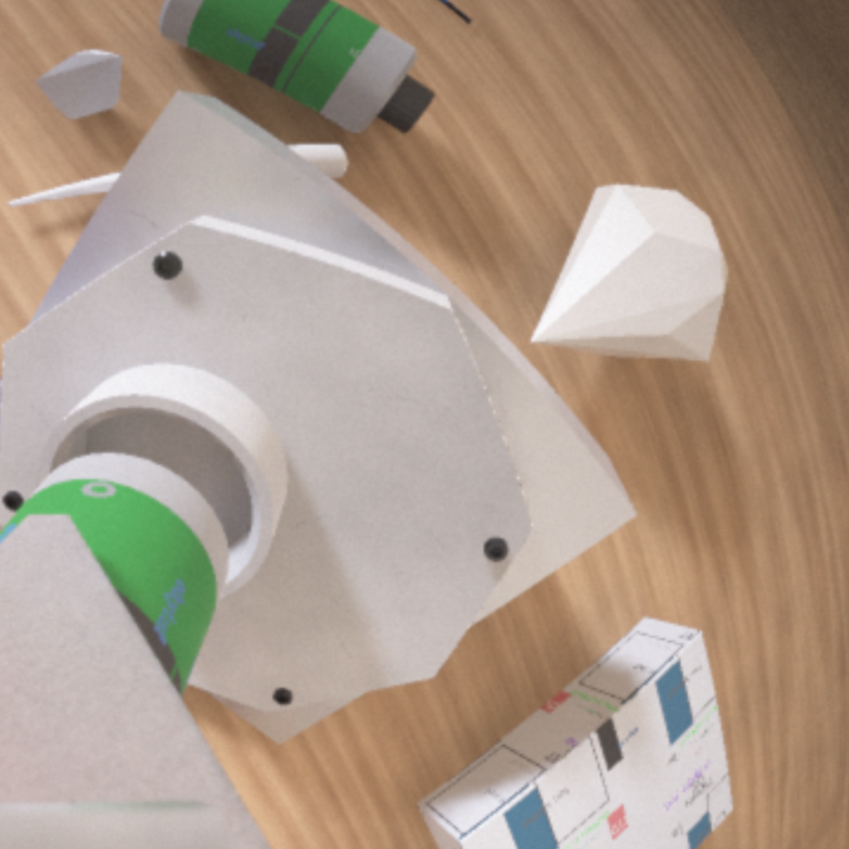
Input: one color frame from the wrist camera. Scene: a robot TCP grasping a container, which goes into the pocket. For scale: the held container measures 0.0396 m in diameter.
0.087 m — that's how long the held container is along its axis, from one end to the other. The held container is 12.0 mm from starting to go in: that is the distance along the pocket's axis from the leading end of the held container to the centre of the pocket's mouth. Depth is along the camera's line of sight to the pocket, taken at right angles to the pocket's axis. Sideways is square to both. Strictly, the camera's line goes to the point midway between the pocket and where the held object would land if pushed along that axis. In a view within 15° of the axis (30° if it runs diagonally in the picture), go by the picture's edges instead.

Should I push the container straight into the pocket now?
Yes. It's lined up and straight, so guide it straight in.

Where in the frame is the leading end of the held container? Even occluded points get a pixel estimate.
[129, 541]

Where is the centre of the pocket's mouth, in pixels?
[150, 509]

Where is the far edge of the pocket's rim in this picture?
[111, 572]

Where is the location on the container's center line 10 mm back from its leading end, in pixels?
[111, 571]

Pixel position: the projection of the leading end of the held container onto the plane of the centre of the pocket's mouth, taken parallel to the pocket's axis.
[149, 508]
